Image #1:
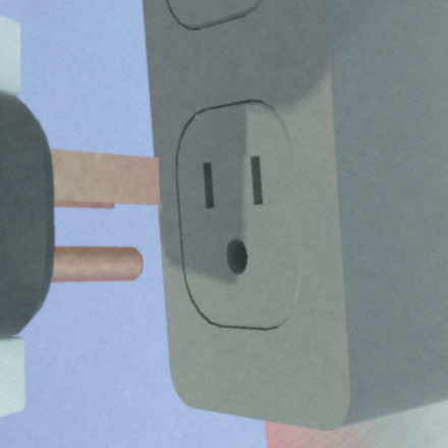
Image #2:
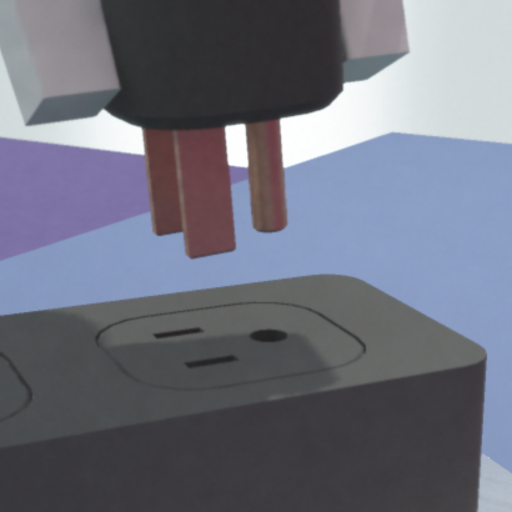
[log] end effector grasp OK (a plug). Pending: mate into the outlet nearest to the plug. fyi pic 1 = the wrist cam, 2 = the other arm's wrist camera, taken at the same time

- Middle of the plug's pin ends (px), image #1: (135, 221)
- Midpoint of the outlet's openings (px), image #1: (234, 217)
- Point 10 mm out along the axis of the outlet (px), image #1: (173, 220)
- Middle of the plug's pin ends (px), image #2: (229, 236)
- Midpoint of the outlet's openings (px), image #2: (229, 341)
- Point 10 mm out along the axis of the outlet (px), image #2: (228, 271)
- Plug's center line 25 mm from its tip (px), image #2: (213, 42)
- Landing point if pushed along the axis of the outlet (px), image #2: (231, 343)
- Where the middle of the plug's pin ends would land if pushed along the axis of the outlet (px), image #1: (230, 217)

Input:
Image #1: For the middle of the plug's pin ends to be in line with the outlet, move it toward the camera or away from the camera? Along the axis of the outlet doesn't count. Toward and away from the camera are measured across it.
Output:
Toward

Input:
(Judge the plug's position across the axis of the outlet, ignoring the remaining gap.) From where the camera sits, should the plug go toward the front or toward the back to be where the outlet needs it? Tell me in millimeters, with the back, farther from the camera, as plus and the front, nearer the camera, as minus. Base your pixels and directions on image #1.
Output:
-1.0 mm

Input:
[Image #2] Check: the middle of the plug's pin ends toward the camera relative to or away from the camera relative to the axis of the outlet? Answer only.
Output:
Toward

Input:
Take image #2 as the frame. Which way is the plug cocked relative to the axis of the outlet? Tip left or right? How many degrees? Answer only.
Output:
Right, 3.7°
